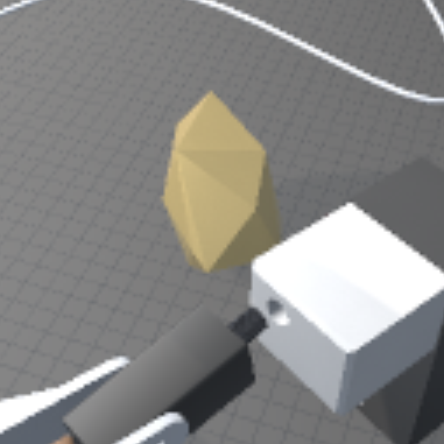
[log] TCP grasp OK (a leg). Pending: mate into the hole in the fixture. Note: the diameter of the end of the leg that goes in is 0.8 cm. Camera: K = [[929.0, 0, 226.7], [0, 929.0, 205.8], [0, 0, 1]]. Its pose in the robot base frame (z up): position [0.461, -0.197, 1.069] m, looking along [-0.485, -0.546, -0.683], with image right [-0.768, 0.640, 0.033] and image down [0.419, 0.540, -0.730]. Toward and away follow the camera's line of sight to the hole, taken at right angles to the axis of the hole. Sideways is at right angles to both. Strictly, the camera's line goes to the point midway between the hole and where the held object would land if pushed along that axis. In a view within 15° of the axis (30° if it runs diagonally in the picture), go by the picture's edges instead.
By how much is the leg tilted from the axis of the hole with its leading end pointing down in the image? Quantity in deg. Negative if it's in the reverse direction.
-7
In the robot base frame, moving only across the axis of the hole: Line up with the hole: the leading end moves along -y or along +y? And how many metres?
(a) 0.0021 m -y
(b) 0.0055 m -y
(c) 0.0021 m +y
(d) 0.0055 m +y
c
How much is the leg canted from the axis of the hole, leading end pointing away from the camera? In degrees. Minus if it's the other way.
-9
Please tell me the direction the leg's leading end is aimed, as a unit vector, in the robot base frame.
[-0.98, -0.02, 0.20]
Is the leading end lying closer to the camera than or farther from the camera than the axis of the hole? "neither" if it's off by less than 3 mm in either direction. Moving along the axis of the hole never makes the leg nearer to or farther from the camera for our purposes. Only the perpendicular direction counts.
neither
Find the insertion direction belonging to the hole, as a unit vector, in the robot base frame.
[-1.00, 0.00, 0.00]
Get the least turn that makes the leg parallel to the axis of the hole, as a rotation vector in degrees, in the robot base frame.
[0, -11, -1]
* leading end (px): (259, 317)
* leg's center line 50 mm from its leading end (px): (117, 433)
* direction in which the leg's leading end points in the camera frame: [0.75, -0.56, 0.35]
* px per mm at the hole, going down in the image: 3.6
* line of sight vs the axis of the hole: 62°
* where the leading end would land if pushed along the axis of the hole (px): (272, 309)
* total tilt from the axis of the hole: 11°
